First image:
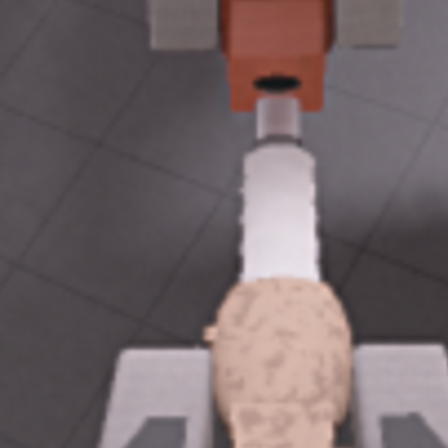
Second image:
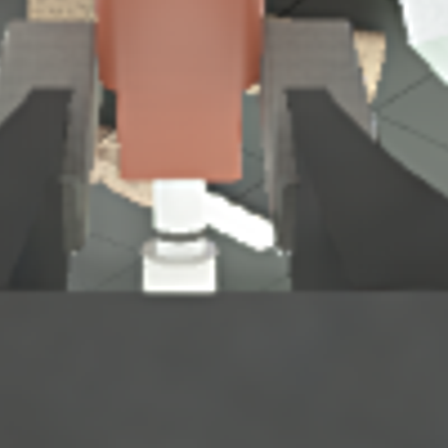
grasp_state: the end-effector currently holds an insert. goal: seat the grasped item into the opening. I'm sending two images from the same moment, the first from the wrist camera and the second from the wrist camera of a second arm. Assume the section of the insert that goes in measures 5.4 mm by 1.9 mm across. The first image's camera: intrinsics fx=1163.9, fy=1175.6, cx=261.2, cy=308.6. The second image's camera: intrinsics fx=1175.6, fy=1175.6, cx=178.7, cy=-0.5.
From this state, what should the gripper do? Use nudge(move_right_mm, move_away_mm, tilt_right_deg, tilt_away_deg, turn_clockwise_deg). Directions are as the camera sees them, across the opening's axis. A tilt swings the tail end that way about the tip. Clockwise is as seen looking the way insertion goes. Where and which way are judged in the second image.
nudge(0.0, 0.0, 0, 0, 0)

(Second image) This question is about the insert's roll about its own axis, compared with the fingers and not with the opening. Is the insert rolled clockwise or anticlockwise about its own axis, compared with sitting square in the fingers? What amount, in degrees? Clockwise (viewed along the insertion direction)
Can't tell exactly from this view: probably between 15° clockwise and 14° anticlockwise. I'd look again from closer, or from another side.
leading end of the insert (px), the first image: (277, 101)
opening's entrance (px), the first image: (277, 84)
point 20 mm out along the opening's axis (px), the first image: (278, 189)
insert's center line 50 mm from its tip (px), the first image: (282, 424)
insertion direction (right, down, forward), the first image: [0.00, -0.73, 0.69]
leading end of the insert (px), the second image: (179, 175)
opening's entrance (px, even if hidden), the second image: (179, 150)
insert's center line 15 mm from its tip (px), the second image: (179, 270)
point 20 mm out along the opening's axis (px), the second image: (179, 278)
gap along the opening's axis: 3.7 mm
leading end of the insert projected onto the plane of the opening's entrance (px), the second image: (179, 150)
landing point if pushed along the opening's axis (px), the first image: (277, 84)

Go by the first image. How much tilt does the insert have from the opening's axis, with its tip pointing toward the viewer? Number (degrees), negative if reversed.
0
